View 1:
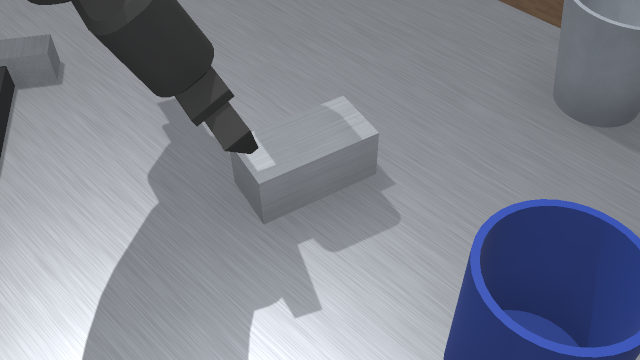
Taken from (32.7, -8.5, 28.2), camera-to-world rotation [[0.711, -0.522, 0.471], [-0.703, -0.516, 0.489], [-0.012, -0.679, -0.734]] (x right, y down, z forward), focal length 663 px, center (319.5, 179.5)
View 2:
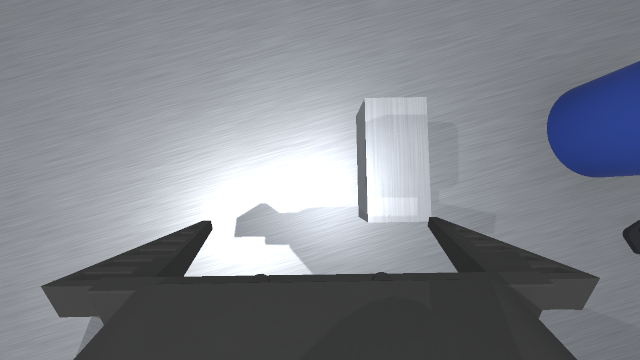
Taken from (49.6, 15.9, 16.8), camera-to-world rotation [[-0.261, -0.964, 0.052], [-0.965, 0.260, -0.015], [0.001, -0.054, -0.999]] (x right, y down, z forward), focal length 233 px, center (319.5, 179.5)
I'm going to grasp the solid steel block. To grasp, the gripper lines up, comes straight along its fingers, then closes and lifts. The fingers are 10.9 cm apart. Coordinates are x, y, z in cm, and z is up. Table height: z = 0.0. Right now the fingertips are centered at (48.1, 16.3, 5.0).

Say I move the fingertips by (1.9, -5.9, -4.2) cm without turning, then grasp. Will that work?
Yes

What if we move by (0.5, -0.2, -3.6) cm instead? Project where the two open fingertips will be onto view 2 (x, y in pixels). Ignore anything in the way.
(238, 209) and (403, 206)

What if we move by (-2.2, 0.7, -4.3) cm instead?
(239, 250) and (399, 248)
